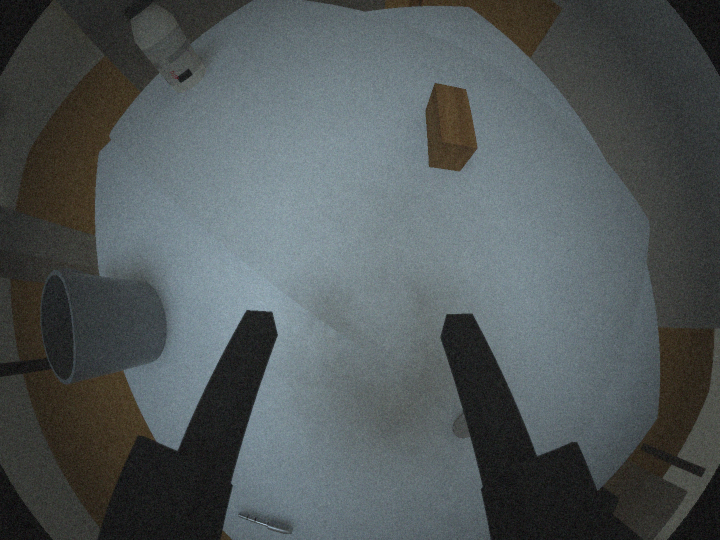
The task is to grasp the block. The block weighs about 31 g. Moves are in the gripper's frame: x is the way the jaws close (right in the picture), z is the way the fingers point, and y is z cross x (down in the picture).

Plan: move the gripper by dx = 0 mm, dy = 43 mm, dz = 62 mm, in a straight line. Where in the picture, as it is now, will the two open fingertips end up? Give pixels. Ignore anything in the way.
[311, 311] and [407, 312]

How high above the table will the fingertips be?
-5 mm

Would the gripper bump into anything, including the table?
Yes.

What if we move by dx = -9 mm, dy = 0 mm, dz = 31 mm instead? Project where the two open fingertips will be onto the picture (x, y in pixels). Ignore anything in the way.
[276, 279] and [407, 281]

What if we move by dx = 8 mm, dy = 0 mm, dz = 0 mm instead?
[296, 321] and [461, 322]

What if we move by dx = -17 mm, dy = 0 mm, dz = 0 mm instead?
[239, 317] and [400, 323]

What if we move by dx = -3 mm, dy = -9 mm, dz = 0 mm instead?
[265, 301] and [439, 304]
